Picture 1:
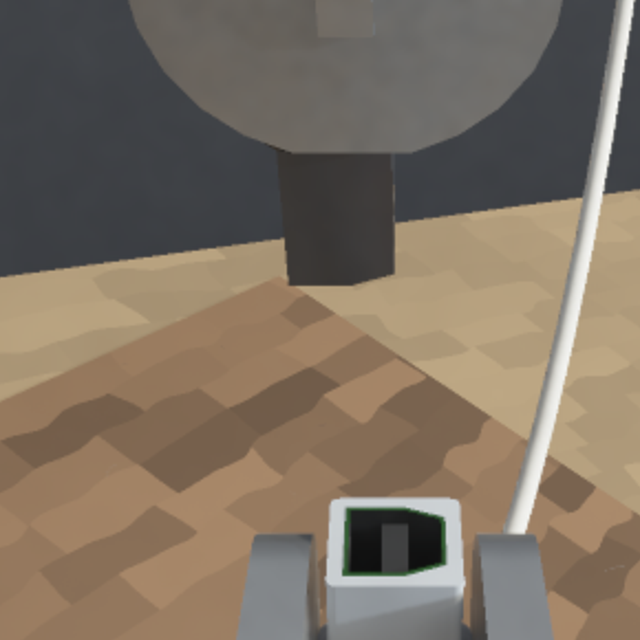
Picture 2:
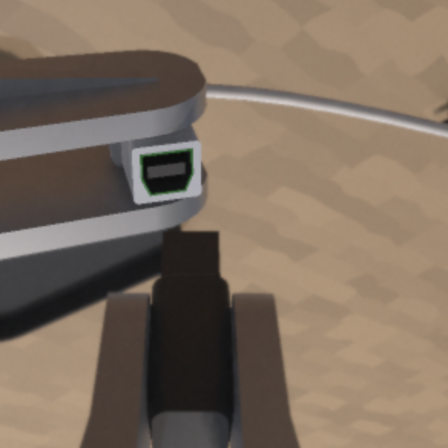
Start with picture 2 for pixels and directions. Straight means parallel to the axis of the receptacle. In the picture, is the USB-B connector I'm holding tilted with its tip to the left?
No
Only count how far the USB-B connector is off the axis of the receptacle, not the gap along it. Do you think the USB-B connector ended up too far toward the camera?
Yes
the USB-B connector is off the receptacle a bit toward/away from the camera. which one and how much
toward, 4.1 mm
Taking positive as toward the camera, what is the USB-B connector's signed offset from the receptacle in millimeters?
+4.1 mm
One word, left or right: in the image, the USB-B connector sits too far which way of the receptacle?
left
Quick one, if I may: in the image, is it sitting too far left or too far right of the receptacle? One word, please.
left
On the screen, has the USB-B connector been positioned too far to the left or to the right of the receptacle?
It has been positioned too far to the left.
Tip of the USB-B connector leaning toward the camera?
No
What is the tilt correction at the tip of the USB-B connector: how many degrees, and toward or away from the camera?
4° toward the camera
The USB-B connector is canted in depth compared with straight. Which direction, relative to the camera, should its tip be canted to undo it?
Toward the camera
